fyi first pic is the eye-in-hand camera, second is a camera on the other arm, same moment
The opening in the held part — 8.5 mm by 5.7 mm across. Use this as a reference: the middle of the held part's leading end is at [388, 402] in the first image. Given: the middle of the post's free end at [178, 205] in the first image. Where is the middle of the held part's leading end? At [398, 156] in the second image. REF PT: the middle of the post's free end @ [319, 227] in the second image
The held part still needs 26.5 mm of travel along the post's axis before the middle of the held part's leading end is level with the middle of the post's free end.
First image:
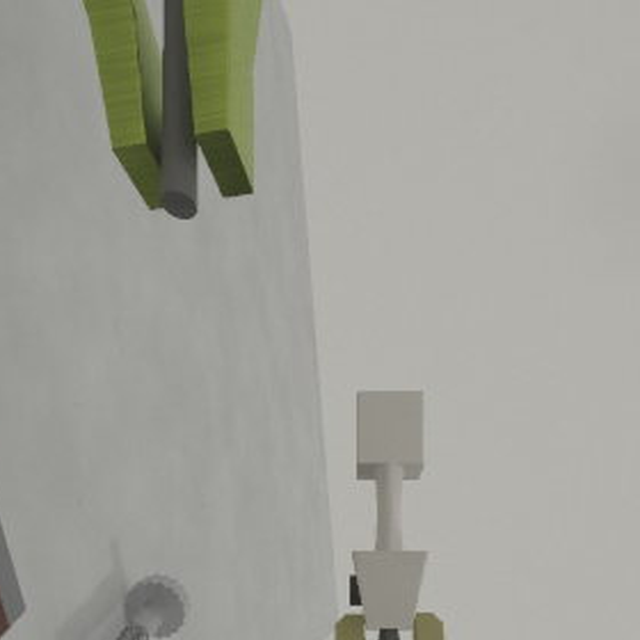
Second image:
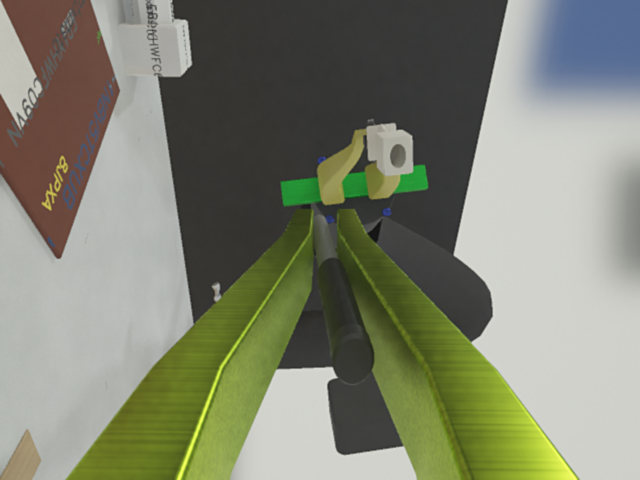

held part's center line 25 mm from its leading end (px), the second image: [381, 141]
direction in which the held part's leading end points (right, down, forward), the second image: [0.11, 0.38, -0.92]
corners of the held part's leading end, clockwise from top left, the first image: [356, 390], [424, 390], [418, 414], [356, 413]
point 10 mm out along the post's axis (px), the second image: [316, 217]
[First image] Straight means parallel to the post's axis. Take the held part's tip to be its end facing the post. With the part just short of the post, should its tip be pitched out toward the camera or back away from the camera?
Back away from the camera
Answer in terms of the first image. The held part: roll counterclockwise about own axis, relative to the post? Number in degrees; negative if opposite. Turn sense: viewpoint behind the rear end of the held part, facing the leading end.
-6
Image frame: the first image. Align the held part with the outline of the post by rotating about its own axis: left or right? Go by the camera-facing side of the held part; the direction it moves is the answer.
left
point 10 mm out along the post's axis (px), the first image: [178, 268]
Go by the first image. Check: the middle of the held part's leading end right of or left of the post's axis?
right
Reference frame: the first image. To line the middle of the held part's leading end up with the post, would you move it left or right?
left
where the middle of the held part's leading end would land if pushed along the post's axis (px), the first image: [384, 246]
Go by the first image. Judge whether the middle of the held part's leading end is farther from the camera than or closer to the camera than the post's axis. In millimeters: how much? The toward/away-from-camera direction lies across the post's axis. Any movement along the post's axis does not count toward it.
10.6 mm farther
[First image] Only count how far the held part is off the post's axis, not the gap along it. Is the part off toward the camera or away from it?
away
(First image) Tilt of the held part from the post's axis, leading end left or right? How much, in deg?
1° right
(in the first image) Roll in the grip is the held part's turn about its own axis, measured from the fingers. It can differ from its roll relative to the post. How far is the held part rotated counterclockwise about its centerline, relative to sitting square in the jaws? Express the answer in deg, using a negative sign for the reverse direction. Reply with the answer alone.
0
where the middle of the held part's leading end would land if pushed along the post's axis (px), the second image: [419, 172]
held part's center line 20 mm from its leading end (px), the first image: [388, 527]
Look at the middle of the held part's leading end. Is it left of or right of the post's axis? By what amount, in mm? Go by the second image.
29.4 mm right
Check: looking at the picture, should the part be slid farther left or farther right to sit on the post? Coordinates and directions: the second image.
Farther left
